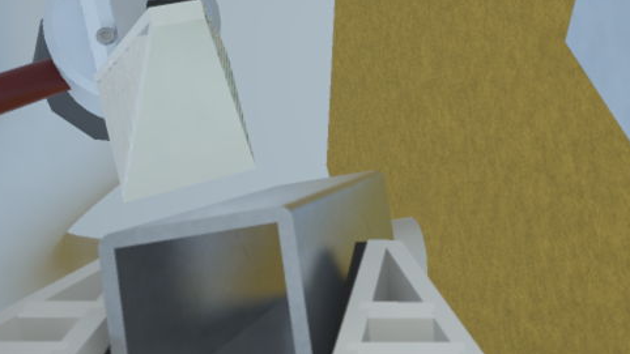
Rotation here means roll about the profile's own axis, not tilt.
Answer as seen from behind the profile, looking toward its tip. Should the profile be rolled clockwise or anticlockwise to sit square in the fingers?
clockwise
